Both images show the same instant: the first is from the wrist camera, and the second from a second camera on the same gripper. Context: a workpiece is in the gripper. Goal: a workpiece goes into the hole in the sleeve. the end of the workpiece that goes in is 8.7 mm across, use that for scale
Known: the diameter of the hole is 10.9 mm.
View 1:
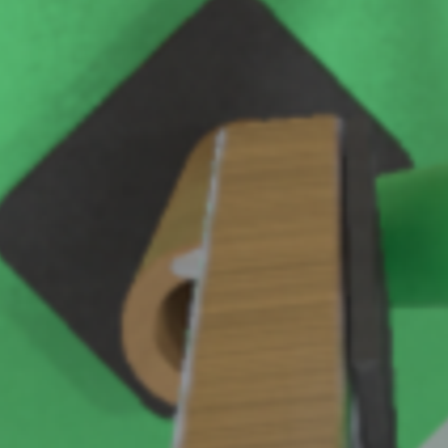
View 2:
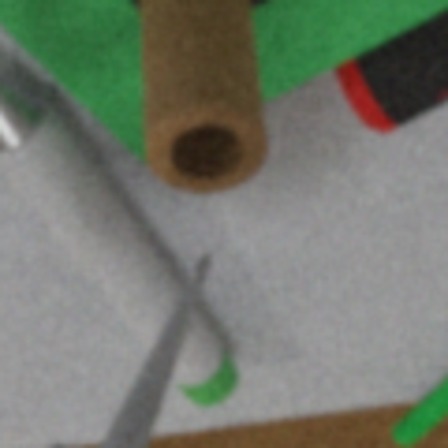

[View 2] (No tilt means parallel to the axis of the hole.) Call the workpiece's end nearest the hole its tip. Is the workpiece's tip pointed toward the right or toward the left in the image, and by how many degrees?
Toward the right, 26°
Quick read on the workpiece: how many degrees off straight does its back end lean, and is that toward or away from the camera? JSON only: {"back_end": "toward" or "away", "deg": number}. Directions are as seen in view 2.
{"back_end": "away", "deg": 13}
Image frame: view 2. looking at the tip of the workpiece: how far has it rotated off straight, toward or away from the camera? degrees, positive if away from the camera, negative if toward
-13°
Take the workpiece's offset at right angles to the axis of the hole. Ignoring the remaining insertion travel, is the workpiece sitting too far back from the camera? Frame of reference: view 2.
Yes.
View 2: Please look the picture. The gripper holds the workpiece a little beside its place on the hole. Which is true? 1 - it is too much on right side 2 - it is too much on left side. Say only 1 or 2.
2
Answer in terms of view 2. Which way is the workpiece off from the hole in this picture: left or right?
left
